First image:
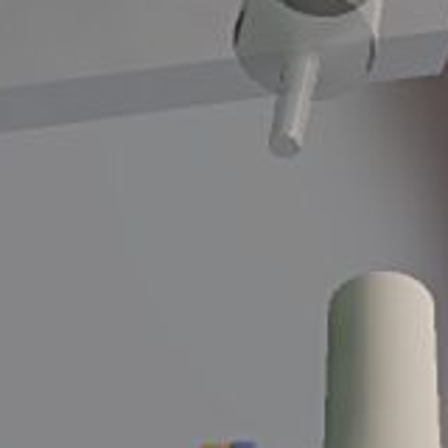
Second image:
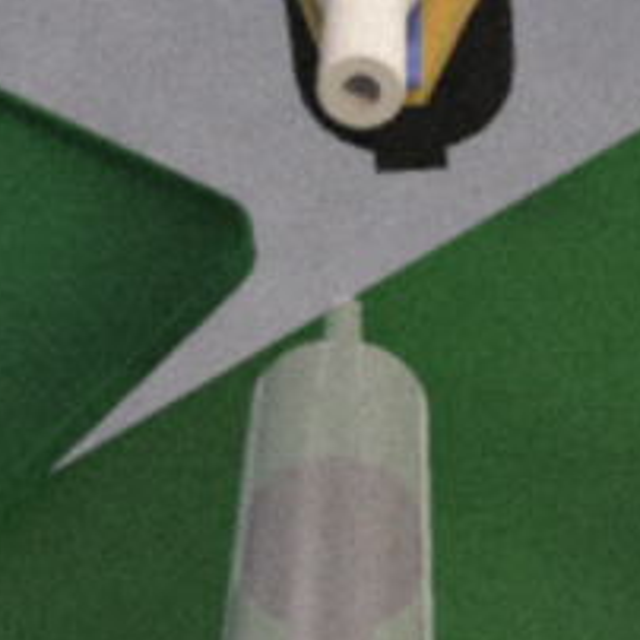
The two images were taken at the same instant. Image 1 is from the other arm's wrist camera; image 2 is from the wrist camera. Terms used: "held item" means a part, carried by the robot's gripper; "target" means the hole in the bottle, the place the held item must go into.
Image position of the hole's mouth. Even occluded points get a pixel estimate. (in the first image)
(381, 306)
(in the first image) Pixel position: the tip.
(284, 146)
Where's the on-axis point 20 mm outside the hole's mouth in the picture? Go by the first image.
(380, 172)
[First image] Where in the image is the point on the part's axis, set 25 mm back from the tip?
(310, 17)
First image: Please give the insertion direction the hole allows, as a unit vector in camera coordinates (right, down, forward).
[0.07, 0.61, -0.79]
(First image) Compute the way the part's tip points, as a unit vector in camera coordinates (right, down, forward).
[-0.01, 0.62, -0.79]
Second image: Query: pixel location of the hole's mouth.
(361, 91)
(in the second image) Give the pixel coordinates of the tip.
(344, 308)
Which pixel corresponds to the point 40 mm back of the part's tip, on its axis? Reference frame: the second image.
(332, 553)
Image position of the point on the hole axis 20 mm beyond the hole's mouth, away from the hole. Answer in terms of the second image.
(356, 187)
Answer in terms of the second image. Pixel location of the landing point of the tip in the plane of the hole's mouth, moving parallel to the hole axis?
(350, 171)
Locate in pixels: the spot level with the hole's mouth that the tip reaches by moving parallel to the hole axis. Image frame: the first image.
(271, 323)
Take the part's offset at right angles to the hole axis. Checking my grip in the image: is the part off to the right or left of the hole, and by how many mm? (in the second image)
Left, 0.7 mm
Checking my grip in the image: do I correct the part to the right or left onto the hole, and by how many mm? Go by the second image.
Right, 0.7 mm
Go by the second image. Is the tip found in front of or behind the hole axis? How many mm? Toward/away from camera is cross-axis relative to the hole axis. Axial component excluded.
behind, 10.7 mm
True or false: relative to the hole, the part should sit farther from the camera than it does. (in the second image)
False
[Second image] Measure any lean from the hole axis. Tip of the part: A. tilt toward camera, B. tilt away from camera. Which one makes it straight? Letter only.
A
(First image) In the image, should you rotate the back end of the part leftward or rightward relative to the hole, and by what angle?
Leftward, 5°
